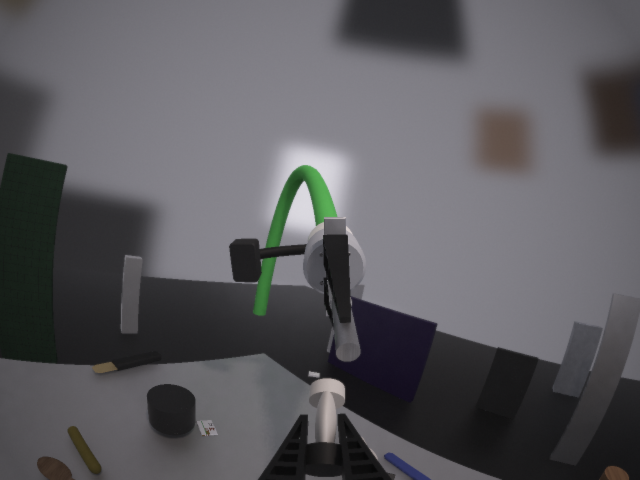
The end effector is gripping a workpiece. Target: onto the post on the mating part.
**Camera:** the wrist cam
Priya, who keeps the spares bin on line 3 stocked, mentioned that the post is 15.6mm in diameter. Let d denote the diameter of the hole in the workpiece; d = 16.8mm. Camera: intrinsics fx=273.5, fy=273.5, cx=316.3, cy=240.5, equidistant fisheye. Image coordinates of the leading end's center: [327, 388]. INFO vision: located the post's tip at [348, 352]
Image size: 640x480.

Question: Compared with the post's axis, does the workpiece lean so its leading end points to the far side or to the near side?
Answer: near side
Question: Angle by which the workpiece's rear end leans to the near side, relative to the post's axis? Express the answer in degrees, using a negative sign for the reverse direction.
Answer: -8
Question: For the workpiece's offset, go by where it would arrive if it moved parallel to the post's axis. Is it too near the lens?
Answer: No
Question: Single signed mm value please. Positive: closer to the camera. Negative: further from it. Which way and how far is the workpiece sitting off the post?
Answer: -26.2
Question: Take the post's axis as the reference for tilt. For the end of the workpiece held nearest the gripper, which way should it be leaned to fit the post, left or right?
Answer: right
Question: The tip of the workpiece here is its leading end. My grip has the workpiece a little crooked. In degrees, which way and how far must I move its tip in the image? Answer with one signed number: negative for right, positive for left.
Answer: 4°
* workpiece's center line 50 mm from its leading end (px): [324, 455]
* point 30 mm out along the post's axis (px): [353, 386]
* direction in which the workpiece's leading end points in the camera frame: [0.06, -0.40, 0.91]
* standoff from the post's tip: 4.8 mm
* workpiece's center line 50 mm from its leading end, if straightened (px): [329, 450]
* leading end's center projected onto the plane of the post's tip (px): [327, 383]
